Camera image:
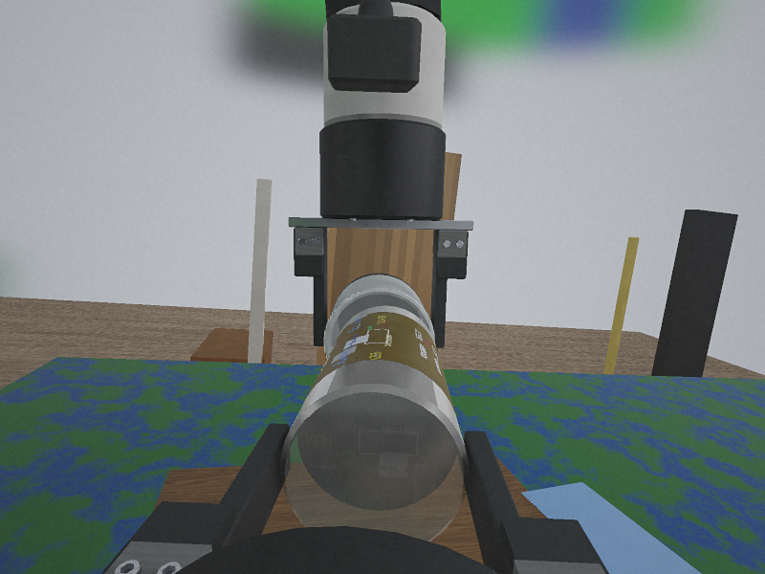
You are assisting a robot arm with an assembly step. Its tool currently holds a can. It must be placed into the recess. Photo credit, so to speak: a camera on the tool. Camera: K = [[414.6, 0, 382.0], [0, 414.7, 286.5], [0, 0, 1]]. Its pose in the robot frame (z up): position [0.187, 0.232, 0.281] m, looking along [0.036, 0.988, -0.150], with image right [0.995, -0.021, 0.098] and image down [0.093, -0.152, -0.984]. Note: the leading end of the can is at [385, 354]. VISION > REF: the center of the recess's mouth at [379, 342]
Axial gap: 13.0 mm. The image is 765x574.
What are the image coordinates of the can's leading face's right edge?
[432, 352]

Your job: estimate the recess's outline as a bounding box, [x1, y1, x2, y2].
[330, 295, 427, 388]

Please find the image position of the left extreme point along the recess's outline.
[330, 345]

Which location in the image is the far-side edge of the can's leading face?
[388, 398]

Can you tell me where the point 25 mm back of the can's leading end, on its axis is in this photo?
[384, 369]

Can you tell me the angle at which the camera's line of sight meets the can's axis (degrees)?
18.6°

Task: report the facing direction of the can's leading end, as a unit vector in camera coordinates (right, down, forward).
[0.04, -0.16, 0.99]

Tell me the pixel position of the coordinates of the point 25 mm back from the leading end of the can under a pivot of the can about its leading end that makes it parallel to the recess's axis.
[386, 369]

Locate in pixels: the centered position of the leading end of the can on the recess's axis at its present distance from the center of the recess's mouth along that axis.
[379, 349]

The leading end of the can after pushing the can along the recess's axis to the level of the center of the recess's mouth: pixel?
[385, 347]

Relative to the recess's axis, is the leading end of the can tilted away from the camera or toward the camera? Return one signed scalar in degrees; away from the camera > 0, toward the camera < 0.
0.9

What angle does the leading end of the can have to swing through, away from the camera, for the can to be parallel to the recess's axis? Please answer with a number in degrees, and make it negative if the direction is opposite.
-0.9

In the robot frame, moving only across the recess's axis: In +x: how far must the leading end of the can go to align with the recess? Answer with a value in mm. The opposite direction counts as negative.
-3.9

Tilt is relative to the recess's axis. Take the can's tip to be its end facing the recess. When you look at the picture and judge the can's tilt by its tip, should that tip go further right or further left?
The tip should go further left.

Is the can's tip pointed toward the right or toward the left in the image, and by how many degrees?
Toward the right, 3.3°

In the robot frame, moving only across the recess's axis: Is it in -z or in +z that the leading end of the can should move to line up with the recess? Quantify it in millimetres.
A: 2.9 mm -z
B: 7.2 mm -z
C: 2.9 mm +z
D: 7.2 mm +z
C

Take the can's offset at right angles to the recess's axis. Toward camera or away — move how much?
3.4 mm toward the camera.

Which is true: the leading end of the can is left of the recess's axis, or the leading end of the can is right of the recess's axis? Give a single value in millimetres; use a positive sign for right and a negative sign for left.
3.4

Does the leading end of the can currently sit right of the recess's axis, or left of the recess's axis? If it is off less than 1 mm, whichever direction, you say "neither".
Right

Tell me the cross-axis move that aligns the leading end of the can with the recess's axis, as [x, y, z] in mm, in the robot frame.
[-3.9, -0.1, 2.9]

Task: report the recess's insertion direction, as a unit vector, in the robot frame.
[0.00, 1.00, 0.02]
